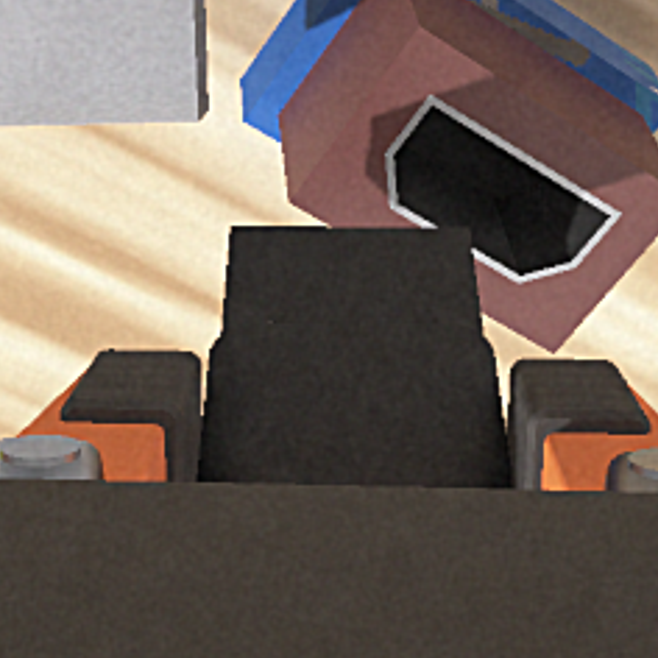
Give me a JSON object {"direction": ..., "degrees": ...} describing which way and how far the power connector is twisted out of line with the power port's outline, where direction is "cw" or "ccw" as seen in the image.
{"direction": "ccw", "degrees": 34}
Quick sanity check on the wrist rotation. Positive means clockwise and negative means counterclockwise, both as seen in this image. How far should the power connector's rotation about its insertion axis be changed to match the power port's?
34°
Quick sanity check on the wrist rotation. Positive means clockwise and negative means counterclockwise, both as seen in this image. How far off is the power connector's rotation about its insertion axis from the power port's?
-34°
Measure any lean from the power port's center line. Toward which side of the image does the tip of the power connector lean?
Right
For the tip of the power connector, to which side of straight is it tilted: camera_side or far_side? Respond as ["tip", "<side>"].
["tip", "camera_side"]
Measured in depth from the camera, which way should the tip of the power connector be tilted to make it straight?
Away from the camera
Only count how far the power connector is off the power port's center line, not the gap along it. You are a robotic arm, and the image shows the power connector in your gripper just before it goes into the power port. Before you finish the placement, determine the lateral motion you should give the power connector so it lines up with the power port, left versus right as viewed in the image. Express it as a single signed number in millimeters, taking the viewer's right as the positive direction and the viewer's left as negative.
+14.1 mm
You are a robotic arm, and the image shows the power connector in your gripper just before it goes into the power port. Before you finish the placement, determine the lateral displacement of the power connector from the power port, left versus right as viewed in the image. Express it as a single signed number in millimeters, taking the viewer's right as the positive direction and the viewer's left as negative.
-14.1 mm
